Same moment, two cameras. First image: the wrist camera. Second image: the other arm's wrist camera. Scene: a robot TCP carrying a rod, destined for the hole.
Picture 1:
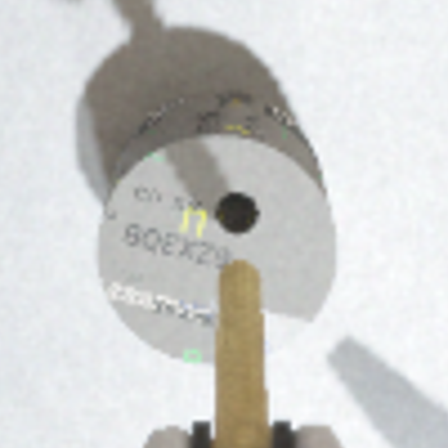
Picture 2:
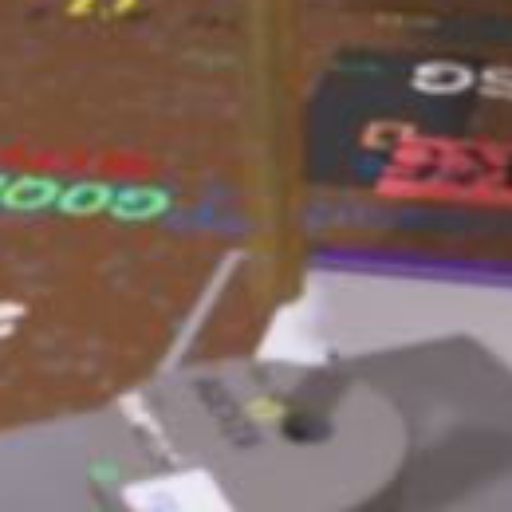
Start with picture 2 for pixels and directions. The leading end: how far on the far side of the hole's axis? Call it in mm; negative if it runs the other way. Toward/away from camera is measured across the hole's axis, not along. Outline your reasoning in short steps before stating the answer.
Picture 2: leading end at (277, 297), hole at (307, 428)
Picture 1: leading end at (239, 279), hole at (237, 213)
Let g be the gap along the axis, d the offset away from picture 2's camera, and s the offset to the right in picture 2
s ≈ -3.2 mm
In picture 2 it looks 14.5 mm out along the axis: 0.85 g + 0.53 d + 0.01 s = 14.5
In picture 1 it looks 9.4 mm out along the axis: 0.29 g - 0.61 d - 0.74 s = 9.4
Solving: g = 18.7 mm, d = -2.6 mm
So: -2.6
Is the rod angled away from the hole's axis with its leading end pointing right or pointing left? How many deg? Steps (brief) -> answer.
Leading end at (277, 297)
20 mm back along its center line: (272, 121)
If it were straight, that would be at (273, 121)
The difference has a component of 0.7 px left
At about 9.77 px/mm, that's 0.7 / 9.77 = 0.1 mm
Its tail end leans asin(0.1 / 20) = 0° that way
So: 0°
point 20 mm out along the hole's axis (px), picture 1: (238, 254)
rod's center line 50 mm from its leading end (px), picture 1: (241, 429)
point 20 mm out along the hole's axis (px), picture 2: (306, 276)
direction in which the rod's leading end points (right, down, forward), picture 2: [-0.01, 0.82, 0.58]
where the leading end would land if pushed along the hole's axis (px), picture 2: (280, 440)
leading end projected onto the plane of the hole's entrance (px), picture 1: (238, 239)
